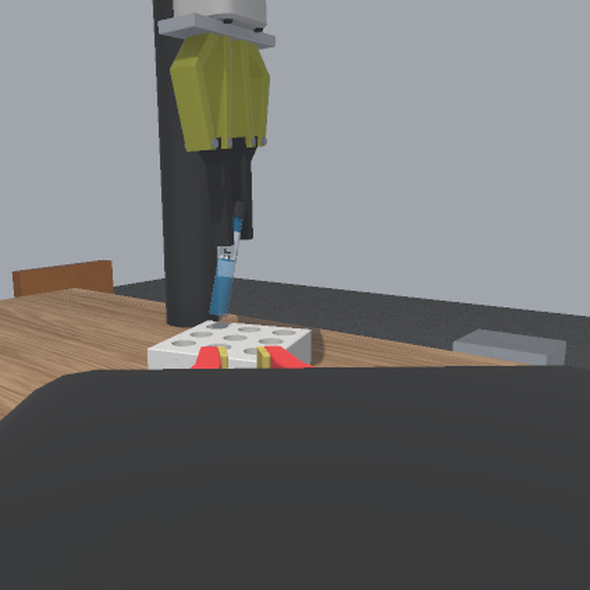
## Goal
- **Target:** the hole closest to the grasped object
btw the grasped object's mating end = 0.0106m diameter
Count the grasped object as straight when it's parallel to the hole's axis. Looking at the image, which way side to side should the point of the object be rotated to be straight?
Right
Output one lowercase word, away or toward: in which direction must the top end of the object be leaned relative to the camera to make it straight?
toward
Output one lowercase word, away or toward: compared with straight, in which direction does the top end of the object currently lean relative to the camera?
away
